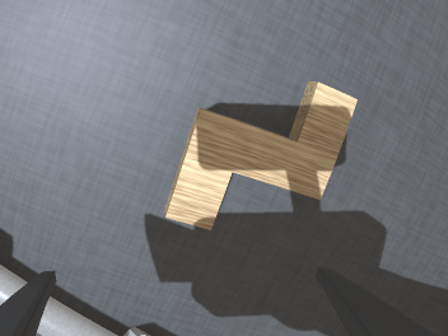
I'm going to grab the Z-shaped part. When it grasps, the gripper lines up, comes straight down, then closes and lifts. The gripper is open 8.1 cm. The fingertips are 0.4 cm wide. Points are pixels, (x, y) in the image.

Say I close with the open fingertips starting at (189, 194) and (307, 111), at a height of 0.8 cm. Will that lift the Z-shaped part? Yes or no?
No
